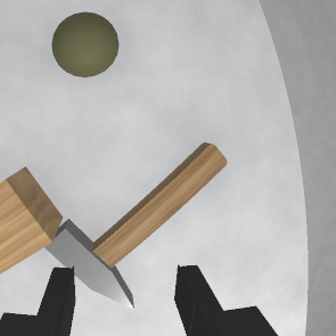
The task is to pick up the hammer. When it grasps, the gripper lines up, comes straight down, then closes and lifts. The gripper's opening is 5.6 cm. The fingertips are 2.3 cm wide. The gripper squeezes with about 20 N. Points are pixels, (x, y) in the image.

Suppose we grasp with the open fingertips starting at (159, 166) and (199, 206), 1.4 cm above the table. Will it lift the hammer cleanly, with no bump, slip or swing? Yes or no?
No
